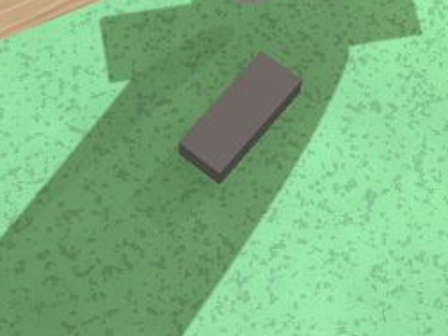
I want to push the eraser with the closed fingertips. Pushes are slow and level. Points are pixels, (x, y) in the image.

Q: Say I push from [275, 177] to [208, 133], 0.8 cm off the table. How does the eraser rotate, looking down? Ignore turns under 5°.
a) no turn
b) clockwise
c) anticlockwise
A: b
